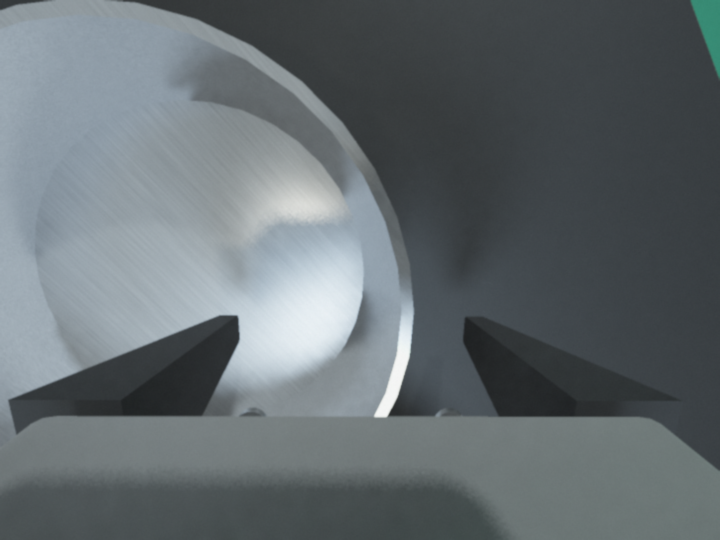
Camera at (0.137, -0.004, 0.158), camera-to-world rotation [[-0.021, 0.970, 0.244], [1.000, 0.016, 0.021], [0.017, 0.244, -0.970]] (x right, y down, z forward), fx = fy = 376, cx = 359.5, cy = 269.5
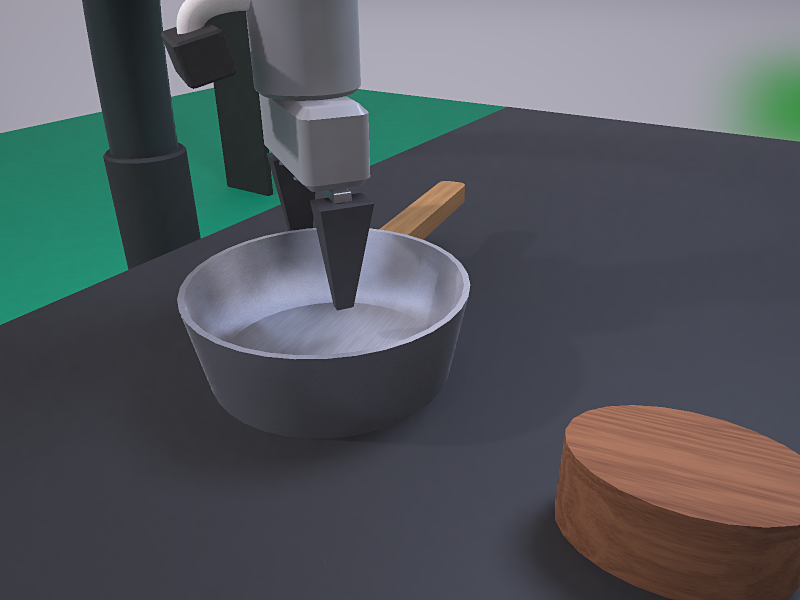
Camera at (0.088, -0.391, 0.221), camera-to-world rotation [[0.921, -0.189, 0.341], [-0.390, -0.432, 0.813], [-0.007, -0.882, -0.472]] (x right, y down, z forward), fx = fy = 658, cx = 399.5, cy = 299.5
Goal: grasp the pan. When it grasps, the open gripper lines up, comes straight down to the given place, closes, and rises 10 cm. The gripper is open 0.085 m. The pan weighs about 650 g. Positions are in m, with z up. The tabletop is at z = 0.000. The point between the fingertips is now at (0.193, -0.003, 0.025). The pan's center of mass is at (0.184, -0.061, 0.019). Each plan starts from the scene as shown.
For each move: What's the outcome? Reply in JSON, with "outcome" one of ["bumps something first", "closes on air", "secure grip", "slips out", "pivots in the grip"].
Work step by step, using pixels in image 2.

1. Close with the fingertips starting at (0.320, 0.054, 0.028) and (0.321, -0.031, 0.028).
Open fingertips: (451, 217) and (507, 257)
Their height above the table: 0.028 m
Way in: a finger hits the pan at (447, 192).
Answer: {"outcome": "bumps something first"}

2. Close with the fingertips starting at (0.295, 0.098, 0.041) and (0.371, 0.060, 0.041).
Open fingertips: (402, 190) and (504, 191)
Their height above the table: 0.041 m
Way in: clear.
The fingers overlap it by 0.010 m from their tips.
They meet a corner or a slope.
That's too steep for friction to hold.
Answer: {"outcome": "slips out"}
